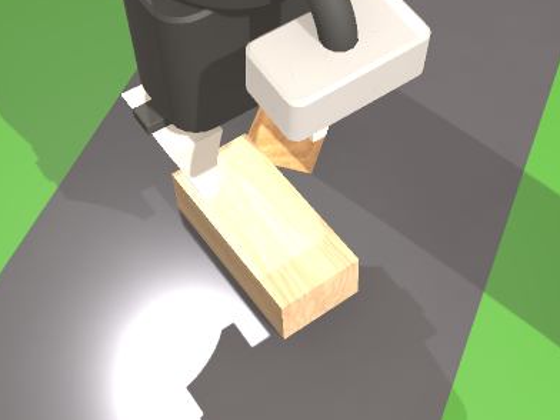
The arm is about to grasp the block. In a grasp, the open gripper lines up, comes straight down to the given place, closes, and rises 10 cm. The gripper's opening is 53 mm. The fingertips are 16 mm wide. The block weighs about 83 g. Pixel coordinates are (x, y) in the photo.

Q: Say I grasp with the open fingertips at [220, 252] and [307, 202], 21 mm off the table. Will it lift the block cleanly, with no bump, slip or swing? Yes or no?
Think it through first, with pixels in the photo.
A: Way in: clear.
The fingers overlap it by 9 mm from their tips.
Width at the pads: 46 mm
Once gripped, the pads press on it head-on.
Weight: about 83 g
Center of mass: [263, 232], 1 mm horizontally from the middle of where it's gripped
The pads can hold that.
Answer: Yes
